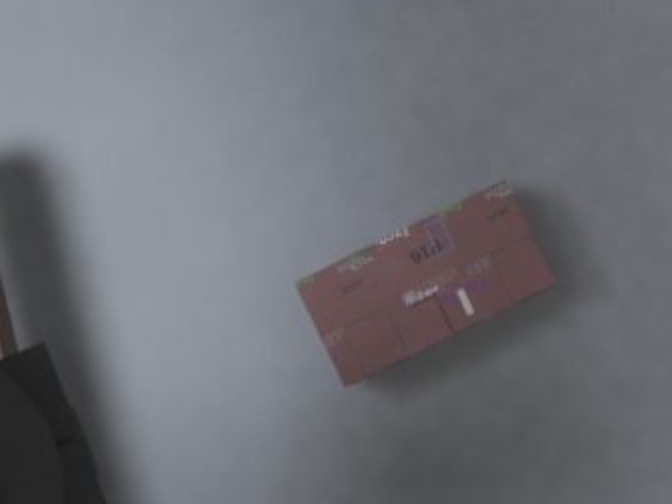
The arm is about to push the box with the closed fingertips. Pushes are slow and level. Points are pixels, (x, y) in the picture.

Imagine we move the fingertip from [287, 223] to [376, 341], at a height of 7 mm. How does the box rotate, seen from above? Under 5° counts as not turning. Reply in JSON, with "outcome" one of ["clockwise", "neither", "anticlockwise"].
{"outcome": "anticlockwise"}
